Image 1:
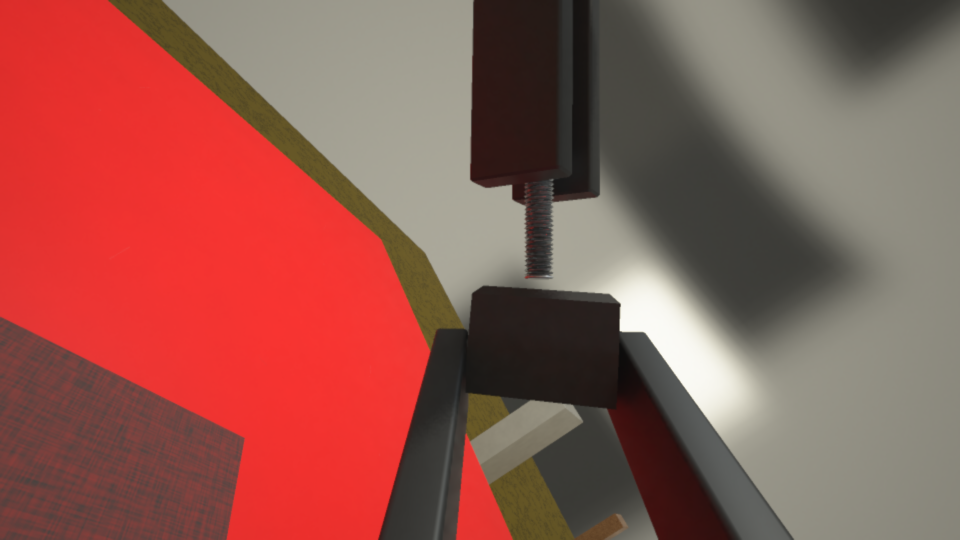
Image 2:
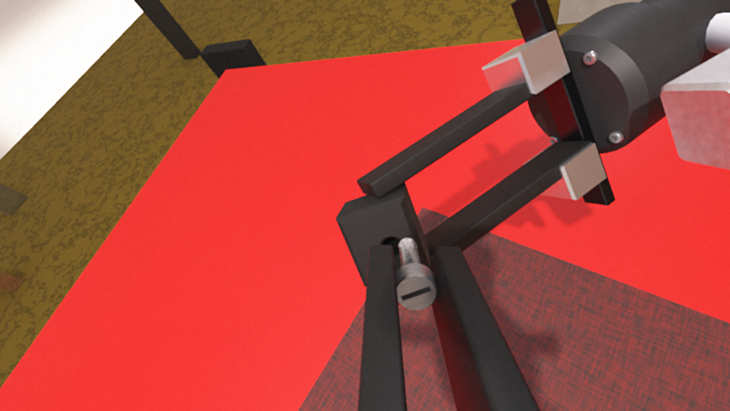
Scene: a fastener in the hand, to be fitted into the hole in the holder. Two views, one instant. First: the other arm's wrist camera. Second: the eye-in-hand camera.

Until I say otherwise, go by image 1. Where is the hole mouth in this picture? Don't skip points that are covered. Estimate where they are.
(538, 292)
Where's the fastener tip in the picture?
(539, 278)
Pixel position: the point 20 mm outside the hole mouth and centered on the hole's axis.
(544, 202)
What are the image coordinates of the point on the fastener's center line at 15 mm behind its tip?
(538, 205)
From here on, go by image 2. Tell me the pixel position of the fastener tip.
(407, 245)
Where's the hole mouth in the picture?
(391, 247)
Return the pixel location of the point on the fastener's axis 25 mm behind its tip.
(415, 288)
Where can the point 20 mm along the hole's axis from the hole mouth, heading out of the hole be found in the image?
(388, 277)
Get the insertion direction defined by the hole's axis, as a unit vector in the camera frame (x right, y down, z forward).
[0.14, -0.31, 0.94]
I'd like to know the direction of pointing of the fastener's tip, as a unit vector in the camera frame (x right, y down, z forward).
[0.05, -0.34, 0.94]
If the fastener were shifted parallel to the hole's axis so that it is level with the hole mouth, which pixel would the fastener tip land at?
(407, 242)
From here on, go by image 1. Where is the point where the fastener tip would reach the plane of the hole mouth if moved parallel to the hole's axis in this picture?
(538, 290)
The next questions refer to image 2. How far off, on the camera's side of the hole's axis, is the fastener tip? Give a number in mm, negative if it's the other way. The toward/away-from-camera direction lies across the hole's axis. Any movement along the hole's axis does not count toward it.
2.4
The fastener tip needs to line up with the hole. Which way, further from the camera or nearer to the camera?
Further
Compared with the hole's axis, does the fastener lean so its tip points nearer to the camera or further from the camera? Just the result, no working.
Nearer
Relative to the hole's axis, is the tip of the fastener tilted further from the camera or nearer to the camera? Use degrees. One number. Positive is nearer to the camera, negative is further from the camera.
1.9
